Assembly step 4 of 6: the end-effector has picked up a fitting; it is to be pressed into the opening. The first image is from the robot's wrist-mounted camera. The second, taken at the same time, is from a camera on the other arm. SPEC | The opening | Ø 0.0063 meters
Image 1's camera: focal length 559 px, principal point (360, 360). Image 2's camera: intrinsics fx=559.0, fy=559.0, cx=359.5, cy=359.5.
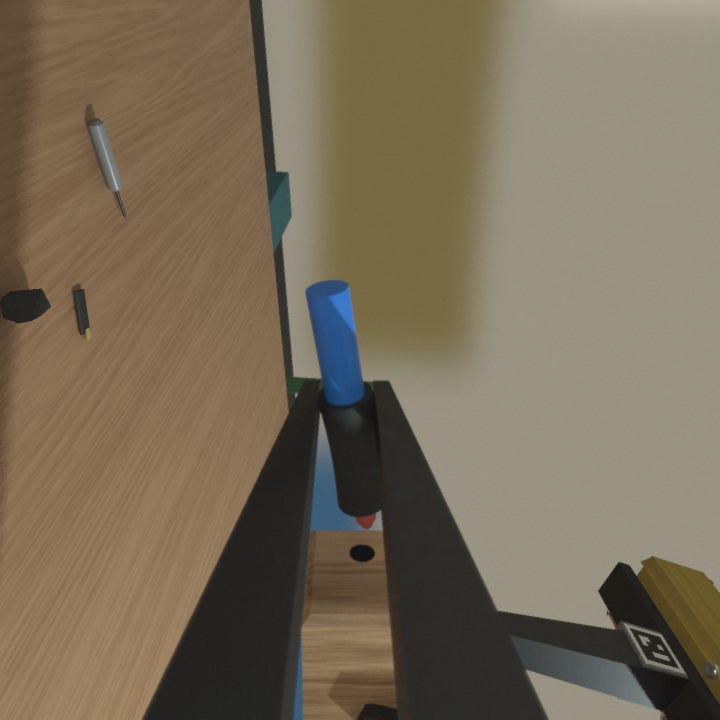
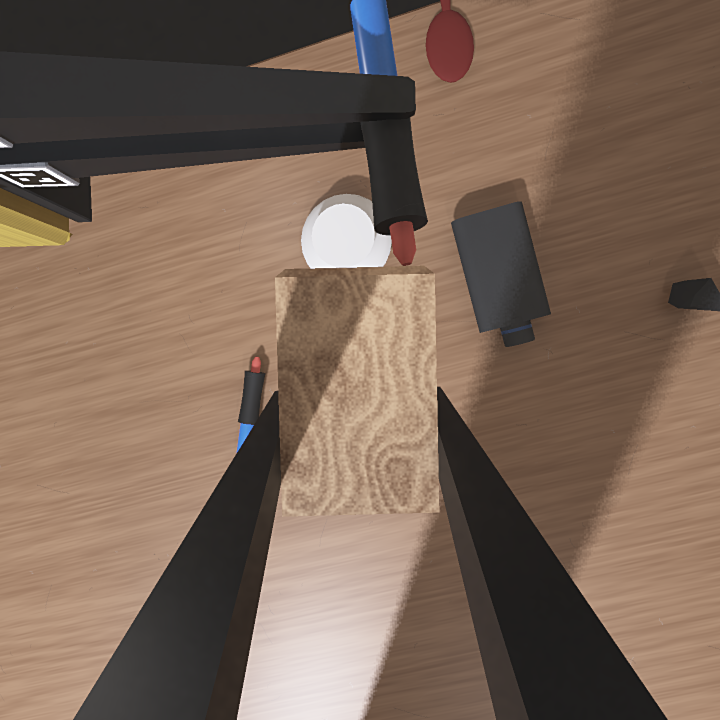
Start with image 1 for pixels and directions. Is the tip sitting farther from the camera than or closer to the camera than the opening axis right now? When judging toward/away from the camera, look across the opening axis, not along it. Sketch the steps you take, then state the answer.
Image 1: tip at (367, 525), opening at (362, 552)
Image 2: tip at (406, 264), opening at (377, 277)
Let g be the gap along the axis, d the offset away from image 1's camera, and s the offset to the right in image 1
s ≈ 1.0 mm
In image 1 it looks 6.7 mm out along the axis: 0.75 g + 0.66 d = 6.7
In image 2 it looks 6.9 mm across the axis (right is positive): 1.0 d - 0.01 s = 6.9
Solving: g = 2.9 mm, d = 6.9 mm
Answer: farther

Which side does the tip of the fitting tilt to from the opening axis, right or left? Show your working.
Tip at (367, 525)
50 mm back along its center line: (339, 359)
If it were straight, that would be at (374, 347)
The difference has a component of 34.1 px left
At about 4.49 px/mm, that's 34.1 / 4.49 = 7.6 mm
Its back end leans asin(7.6 / 50) = 9° that way, so its tip points right
Answer: right

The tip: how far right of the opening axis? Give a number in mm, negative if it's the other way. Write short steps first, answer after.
Tip at (367, 525), opening at (362, 552)
Gap along the axis ≈ 2.9 mm
Pushed straight in, it lands at (366, 534)
Its miss has a component of 3.9 px right
Scale that way ≈ 3.89 px/mm
Offset = 3.9 / 3.89 = 1.0 mm
Answer: 1.0

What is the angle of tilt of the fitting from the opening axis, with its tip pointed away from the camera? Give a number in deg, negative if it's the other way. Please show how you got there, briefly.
If it were straight, the fitting would be seen about 51° from end-on
It's seen about 45° from end-on
Its back end leans 51 - 45 = 6° closer to the camera, so its tip points farther from the camera
Answer: 6

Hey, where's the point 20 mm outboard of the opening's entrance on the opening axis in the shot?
(364, 486)

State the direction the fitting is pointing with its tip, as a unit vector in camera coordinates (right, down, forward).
[0.13, 0.87, 0.48]

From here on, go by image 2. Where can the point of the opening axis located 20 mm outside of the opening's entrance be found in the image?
(375, 192)

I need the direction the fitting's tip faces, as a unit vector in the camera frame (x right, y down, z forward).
[0.13, 0.98, -0.12]

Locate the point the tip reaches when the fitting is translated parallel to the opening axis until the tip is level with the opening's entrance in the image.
(406, 276)

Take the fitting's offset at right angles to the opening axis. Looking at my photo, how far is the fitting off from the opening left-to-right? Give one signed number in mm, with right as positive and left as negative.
+6.9 mm
